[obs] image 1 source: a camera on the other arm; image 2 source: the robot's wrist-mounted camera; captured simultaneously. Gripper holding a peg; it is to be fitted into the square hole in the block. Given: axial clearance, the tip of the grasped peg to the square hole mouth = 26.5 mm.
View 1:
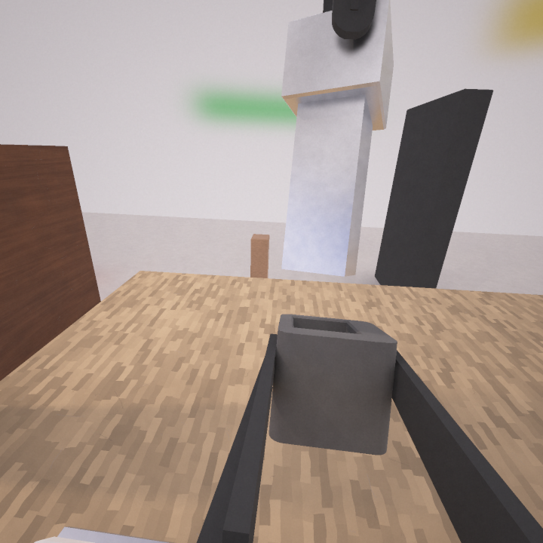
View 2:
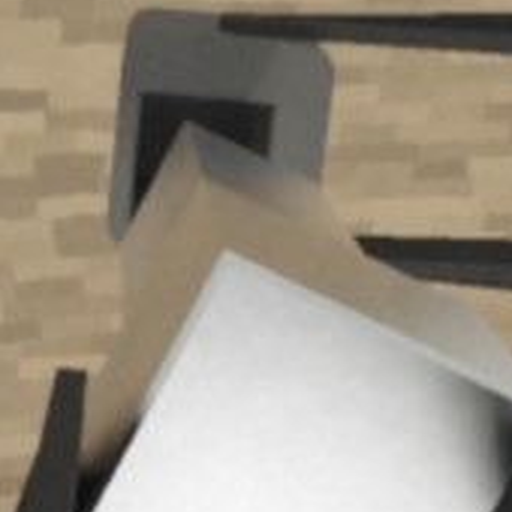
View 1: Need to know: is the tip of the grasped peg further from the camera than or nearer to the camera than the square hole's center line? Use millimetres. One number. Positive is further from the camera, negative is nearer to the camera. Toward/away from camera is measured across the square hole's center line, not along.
-3
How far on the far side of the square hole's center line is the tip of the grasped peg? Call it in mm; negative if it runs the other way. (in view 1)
-3
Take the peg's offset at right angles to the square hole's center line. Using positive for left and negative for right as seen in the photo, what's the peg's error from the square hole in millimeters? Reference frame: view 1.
+4 mm
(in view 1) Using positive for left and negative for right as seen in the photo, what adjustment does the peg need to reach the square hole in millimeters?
-4 mm
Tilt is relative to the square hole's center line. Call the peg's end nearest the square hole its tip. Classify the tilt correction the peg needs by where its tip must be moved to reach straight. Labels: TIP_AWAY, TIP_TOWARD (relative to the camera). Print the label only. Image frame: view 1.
TIP_TOWARD
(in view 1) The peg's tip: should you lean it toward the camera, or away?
toward
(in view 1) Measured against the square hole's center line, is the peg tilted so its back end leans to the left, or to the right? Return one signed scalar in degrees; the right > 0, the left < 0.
1
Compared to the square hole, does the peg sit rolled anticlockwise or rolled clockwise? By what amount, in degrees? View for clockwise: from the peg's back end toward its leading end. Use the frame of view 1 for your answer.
clockwise, 21 degrees
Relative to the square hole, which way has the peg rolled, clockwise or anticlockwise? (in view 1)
clockwise
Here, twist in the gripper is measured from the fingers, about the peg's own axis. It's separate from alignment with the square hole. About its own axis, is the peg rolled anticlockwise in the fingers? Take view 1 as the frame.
no
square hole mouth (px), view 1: (322, 323)
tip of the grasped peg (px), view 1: (320, 272)
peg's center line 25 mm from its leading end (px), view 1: (325, 222)
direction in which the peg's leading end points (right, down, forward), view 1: [-0.10, 0.99, 0.06]
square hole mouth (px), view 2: (200, 163)
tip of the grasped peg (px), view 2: (217, 214)
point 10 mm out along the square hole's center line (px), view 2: (202, 174)
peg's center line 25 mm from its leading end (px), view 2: (229, 252)
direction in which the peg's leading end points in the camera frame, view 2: [0.02, -0.20, 0.98]
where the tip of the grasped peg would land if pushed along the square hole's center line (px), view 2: (211, 181)
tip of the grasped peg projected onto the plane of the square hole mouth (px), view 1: (315, 324)
